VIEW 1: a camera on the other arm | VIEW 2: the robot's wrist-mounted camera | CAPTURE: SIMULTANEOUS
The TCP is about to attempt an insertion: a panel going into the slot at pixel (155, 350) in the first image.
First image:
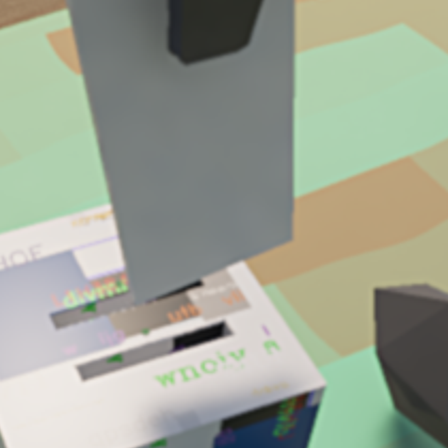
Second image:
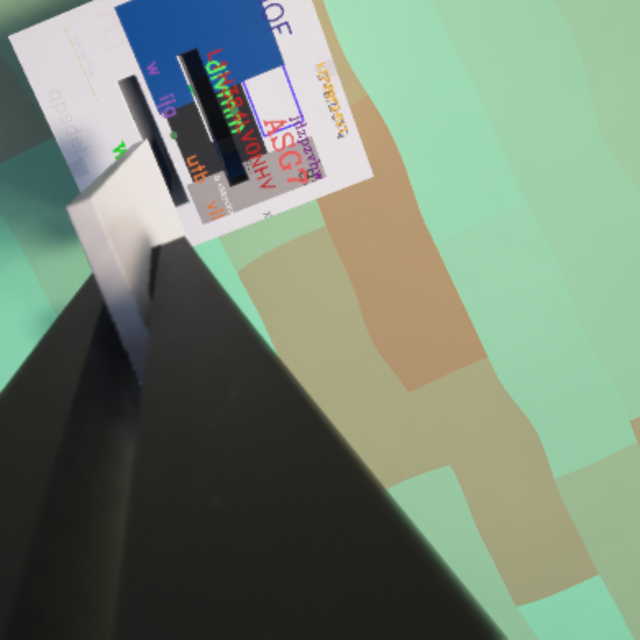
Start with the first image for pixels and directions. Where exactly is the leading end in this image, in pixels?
[211, 268]
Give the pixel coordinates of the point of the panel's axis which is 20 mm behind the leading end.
[204, 197]
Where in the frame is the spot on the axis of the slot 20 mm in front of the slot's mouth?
[157, 287]
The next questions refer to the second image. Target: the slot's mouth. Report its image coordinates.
[153, 143]
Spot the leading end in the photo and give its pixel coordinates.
[168, 211]
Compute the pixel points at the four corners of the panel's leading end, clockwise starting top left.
[133, 144], [147, 138], [203, 277], [189, 282]
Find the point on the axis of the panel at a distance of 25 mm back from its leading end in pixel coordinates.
[162, 234]
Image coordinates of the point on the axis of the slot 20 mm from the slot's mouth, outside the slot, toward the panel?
[152, 163]
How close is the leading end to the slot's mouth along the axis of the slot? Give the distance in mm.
21.6 mm
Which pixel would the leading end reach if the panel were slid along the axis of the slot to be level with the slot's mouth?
[168, 184]
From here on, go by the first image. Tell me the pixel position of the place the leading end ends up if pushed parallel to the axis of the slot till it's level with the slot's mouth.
[204, 337]
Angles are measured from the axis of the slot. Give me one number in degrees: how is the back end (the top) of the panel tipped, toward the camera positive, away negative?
+4°
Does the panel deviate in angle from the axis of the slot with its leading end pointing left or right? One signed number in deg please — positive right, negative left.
8
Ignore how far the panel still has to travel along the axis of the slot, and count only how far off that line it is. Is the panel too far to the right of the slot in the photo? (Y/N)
Y
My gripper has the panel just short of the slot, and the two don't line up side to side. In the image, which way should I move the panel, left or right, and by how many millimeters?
Left, 11.0 mm
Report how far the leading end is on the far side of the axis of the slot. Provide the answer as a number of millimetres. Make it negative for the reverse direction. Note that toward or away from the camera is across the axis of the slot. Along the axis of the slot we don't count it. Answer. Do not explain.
4.8
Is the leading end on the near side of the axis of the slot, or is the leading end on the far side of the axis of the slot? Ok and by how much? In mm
far side, 4.8 mm
